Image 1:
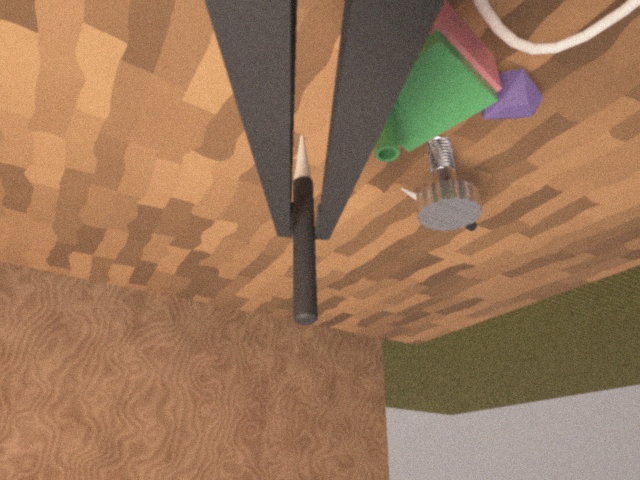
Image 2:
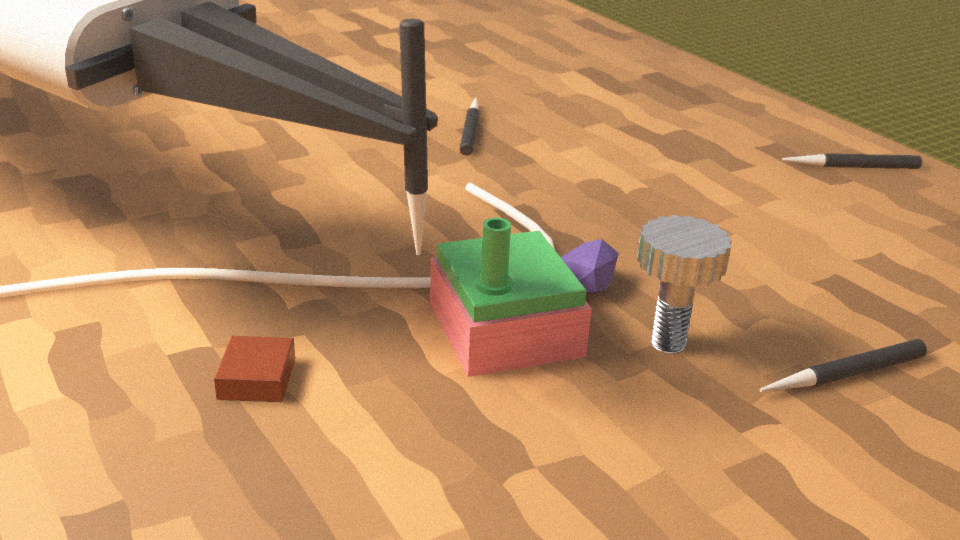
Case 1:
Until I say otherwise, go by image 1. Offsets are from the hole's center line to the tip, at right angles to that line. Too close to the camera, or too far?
Too close.

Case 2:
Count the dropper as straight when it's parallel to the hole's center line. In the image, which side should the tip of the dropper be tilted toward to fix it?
Right

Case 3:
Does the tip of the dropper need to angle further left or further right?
Further right

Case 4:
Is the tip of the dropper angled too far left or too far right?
Too far left

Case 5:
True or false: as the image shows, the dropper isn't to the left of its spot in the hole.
False

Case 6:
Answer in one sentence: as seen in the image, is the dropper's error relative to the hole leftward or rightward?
Its error is leftward.

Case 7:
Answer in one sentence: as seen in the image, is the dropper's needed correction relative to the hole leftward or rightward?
Its needed correction is rightward.

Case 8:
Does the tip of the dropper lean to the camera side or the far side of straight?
It leans to the far side, by 3.6°.

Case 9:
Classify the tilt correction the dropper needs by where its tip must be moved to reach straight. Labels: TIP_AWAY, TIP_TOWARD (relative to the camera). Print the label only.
TIP_TOWARD

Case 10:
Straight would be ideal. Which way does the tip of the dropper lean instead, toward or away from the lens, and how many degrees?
Away from the lens, 3.6°
